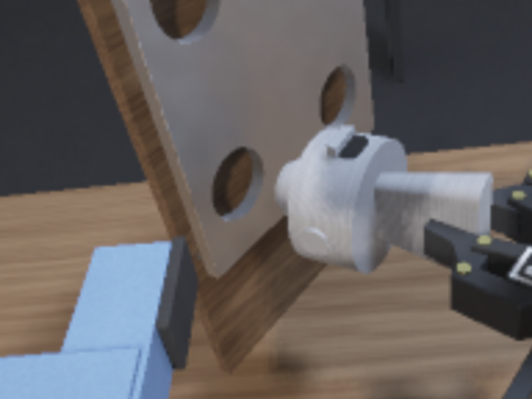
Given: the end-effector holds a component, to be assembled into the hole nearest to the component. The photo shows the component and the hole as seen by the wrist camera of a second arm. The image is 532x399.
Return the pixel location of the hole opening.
(239, 184)
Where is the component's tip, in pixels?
(288, 186)
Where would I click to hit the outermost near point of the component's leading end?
(276, 181)
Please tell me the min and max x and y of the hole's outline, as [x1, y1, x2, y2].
[211, 146, 263, 220]
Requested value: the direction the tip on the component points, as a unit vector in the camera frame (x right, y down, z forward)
[-0.89, -0.21, 0.41]
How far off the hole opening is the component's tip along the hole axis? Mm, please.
23 mm
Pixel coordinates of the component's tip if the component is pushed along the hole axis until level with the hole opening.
(247, 172)
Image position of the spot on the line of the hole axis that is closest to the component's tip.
(280, 198)
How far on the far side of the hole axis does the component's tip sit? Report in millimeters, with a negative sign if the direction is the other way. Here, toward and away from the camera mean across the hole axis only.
+3
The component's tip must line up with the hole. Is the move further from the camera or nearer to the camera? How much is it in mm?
nearer, 3 mm
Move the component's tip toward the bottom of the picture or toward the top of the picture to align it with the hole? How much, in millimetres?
down, 6 mm
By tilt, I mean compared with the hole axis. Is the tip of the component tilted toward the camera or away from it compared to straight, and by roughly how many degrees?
Toward the camera, 5°
